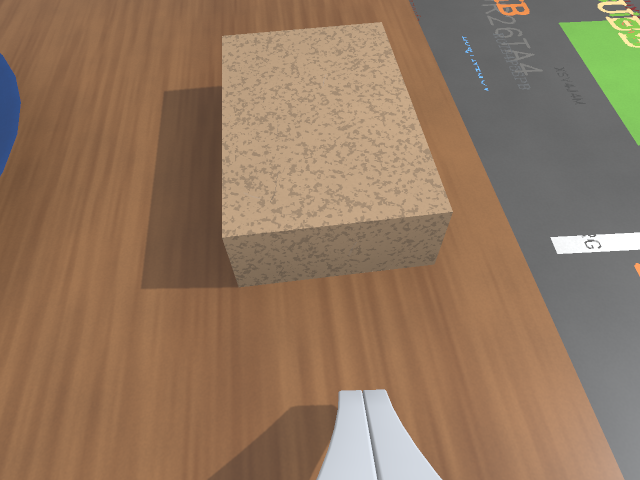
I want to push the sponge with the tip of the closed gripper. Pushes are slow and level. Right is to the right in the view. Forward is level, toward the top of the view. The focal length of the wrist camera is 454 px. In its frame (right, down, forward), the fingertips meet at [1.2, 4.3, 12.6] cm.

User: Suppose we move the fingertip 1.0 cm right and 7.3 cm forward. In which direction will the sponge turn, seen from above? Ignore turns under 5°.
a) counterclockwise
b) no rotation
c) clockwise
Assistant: a

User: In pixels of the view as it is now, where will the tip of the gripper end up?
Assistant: [379, 195]

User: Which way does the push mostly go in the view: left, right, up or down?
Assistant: up

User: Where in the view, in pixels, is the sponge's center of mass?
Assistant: [318, 139]

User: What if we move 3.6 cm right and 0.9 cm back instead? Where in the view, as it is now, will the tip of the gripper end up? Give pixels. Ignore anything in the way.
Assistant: [500, 430]
